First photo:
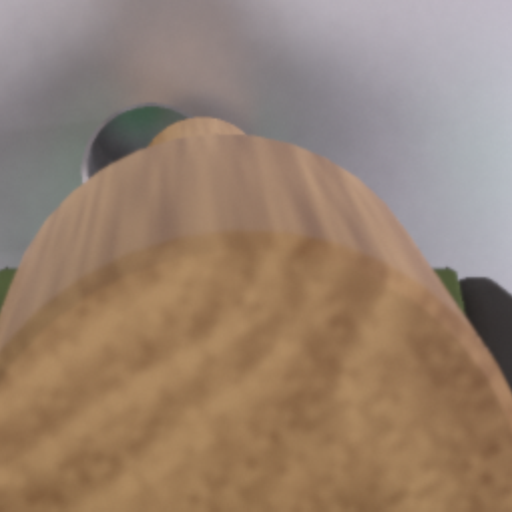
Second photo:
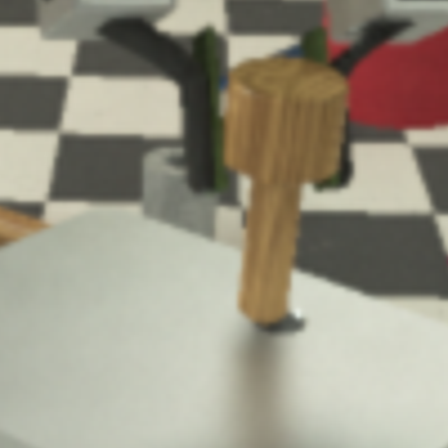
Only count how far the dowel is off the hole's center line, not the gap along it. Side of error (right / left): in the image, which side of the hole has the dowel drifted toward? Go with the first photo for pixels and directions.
Right
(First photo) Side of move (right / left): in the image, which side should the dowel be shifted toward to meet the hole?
Left
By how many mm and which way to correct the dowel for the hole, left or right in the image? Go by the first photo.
3.6 mm left
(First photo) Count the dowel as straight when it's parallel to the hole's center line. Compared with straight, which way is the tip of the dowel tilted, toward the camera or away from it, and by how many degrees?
Away from the camera, 4.1°
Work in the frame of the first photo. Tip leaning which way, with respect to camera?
Away from the camera.
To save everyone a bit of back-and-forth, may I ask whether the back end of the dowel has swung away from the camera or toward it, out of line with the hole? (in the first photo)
Toward
